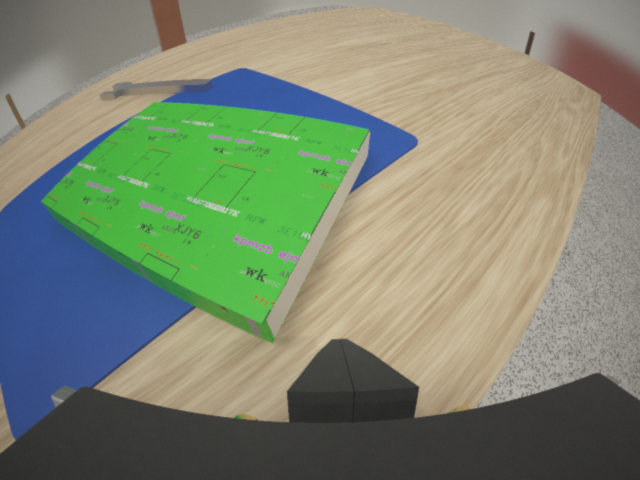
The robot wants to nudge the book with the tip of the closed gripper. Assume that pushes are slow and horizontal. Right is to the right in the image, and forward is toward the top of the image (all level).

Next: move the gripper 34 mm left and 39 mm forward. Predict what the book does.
It slides along with almost no turn.

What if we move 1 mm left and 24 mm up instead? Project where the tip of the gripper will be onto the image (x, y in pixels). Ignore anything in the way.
(339, 326)
